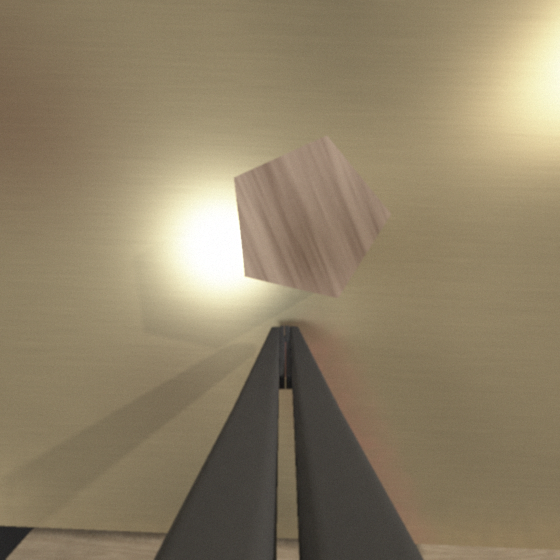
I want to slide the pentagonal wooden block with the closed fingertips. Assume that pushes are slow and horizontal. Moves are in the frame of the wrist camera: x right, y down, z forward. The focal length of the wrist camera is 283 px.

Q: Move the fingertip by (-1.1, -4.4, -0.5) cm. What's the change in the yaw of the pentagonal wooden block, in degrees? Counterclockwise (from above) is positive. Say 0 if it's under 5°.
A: -24
